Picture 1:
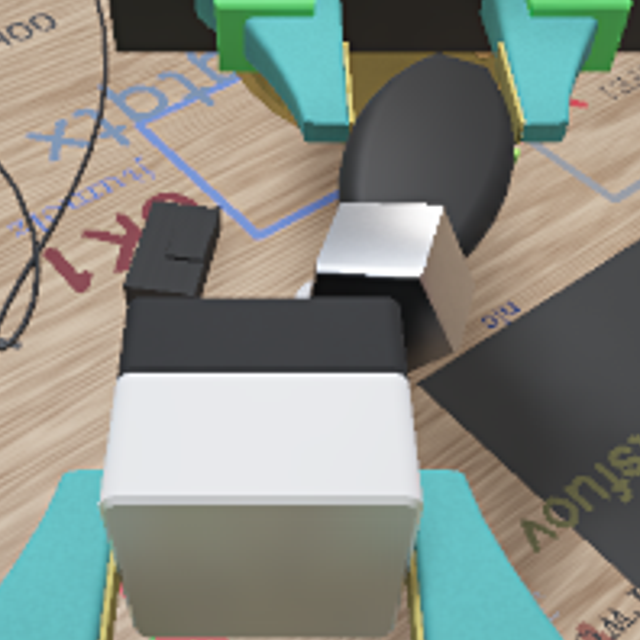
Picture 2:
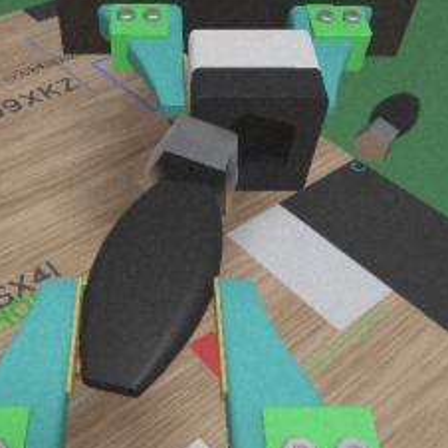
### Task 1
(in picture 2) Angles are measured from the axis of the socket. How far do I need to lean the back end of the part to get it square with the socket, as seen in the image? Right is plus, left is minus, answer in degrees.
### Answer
16°
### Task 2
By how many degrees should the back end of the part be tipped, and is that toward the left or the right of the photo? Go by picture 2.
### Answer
16°, toward the right.
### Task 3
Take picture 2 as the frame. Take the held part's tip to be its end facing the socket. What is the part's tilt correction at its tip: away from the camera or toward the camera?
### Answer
The tip needs 3° toward the camera.
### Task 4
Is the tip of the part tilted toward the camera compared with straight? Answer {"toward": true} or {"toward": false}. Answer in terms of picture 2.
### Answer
{"toward": false}
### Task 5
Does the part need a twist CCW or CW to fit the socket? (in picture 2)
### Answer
It needs an 8° twist CW.
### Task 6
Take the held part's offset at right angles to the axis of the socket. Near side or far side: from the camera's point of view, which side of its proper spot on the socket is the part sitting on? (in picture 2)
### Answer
Near side
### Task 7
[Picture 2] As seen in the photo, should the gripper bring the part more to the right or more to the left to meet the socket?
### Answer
It should bring it more to the right.
